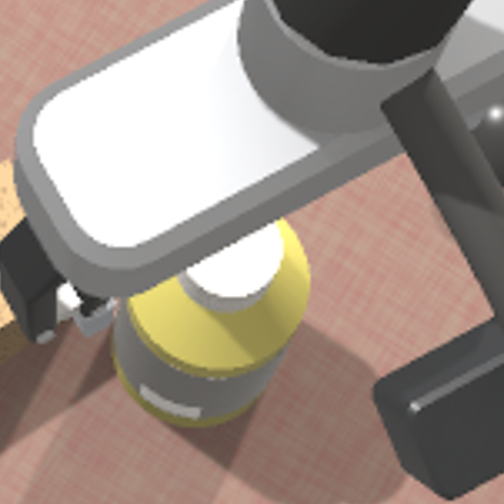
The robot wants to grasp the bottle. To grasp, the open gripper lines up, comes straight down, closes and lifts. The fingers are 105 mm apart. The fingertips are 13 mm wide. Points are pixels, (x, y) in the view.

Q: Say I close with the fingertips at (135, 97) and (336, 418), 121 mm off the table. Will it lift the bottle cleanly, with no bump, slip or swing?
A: Yes.
